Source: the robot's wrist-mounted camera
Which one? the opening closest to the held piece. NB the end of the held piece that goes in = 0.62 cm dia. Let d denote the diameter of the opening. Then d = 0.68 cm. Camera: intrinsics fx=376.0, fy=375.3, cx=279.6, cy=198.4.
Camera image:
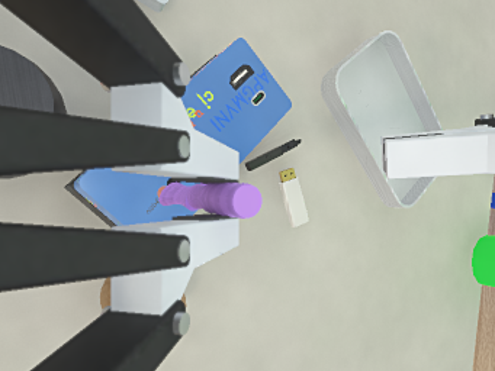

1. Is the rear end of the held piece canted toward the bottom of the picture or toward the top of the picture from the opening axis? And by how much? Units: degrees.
2° down
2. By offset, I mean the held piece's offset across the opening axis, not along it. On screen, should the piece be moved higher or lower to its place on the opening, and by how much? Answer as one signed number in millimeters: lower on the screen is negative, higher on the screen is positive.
+5.0 mm
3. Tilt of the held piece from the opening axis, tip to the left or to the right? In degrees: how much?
3° left
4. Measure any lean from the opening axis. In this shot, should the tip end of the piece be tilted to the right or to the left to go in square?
It should be tilted to the right.
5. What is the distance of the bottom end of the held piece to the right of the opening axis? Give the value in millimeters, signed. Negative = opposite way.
-12.2
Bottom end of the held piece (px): (164, 193)
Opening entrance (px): (173, 184)
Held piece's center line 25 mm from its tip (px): (187, 195)
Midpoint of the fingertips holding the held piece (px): (220, 198)
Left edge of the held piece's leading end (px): (157, 193)
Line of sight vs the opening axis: 17°
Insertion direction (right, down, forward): [-0.54, 0.00, 0.84]
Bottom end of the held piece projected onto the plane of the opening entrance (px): (148, 194)
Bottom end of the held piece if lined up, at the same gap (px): (193, 182)
